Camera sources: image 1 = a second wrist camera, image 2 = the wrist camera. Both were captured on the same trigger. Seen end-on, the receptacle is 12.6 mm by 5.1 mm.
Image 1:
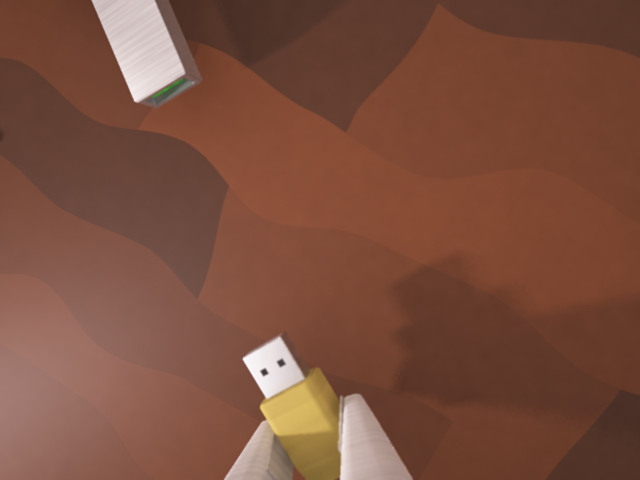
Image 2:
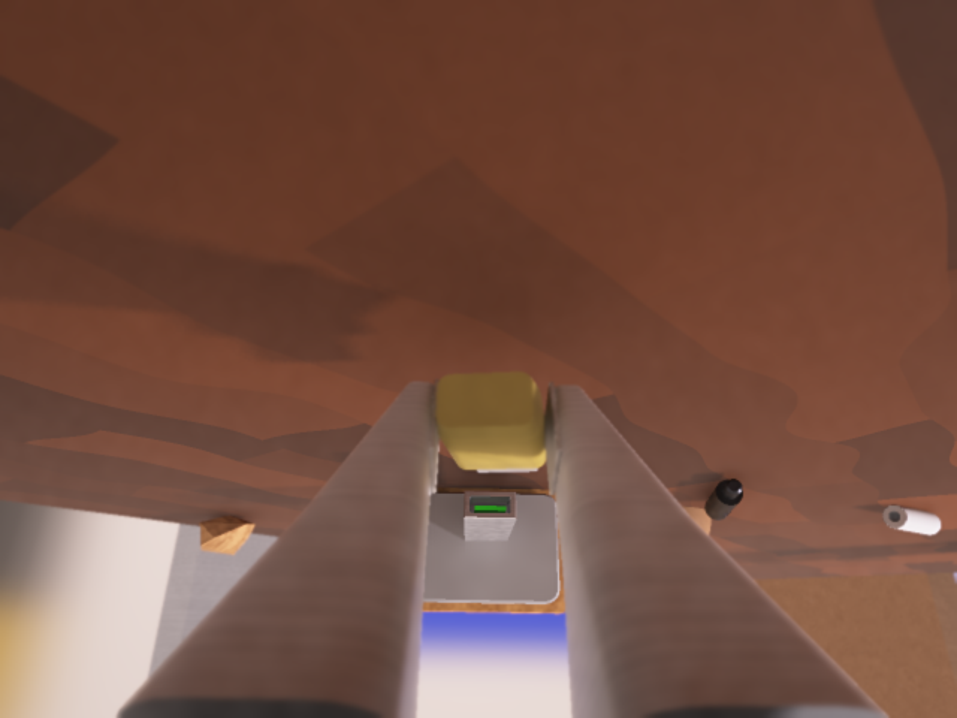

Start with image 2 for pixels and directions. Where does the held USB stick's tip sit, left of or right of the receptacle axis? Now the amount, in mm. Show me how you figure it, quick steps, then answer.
Tip at (507, 461), receptacle at (490, 504)
Gap along the axis ≈ 69.4 mm
Pushed straight in, it lands at (494, 518)
Its miss has a component of 3.9 px right
Scale that way ≈ 3.28 px/mm
Offset = 3.9 / 3.28 = 1.2 mm
Answer: Right, 1.2 mm
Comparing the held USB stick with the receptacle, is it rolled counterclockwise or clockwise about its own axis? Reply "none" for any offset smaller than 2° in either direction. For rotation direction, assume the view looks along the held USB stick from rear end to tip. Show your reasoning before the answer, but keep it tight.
Across its tip, its midline runs from (477, 461) to (537, 460)
Matched to the receptacle, that would run from (477, 461) to (537, 460)
So it's rolled about 0°
Answer: none
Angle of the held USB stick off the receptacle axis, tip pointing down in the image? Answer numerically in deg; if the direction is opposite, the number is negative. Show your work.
Tip at (507, 461)
30 mm back along its center line: (489, 411)
If it were straight, that would be at (518, 412)
The difference has a component of 1.6 px up in the image
At about 6.08 px/mm, that's 1.6 / 6.08 = 0.3 mm
Its rear end leans asin(0.3 / 30) = 1° that way, so its tip points down in the image
Answer: +1
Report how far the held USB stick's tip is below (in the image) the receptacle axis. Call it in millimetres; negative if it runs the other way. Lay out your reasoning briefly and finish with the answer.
Tip at (507, 461), receptacle at (490, 504)
Gap along the axis ≈ 69.4 mm
Pushed straight in, it lands at (494, 518)
Its miss has a component of 14.0 px down in the image
Scale that way ≈ 3.33 px/mm
Offset = 14.0 / 3.33 = 4.2 mm
Answer: +4.2
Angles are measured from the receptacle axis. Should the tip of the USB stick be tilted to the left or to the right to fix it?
The tip should be tilted to the left.
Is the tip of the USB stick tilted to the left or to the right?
The tip is tilted to the right.
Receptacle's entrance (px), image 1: (169, 92)
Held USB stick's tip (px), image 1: (264, 344)
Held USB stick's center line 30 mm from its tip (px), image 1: (326, 448)
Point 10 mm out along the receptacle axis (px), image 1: (184, 127)
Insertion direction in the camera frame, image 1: [-0.39, -0.92, 0.00]
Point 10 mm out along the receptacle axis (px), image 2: (491, 498)
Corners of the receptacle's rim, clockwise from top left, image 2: (469, 495), (510, 496), (510, 513), (469, 512)
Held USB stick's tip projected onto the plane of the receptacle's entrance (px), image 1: (156, 90)
